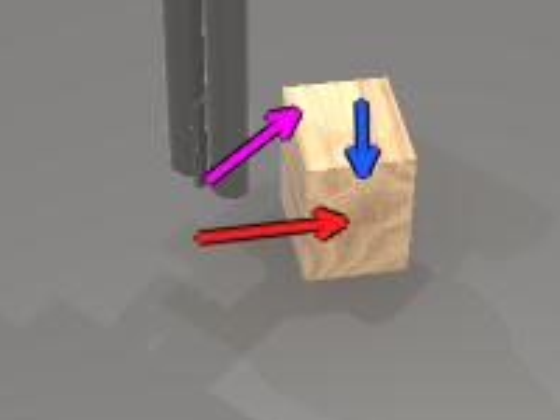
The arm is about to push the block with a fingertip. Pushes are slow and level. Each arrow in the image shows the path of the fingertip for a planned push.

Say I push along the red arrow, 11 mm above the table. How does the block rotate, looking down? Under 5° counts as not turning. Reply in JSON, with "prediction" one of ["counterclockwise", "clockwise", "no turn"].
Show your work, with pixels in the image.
The push goes from [200, 238] to [342, 221].
In the image, it goes mostly right.
The center of mass is at [345, 179]. Projected to the push's height, it's at [344, 206].
The push's line passes below the center of mass.
Pushing right, below the center of mass, turns it counterclockwise.
Answer: {"prediction": "counterclockwise"}
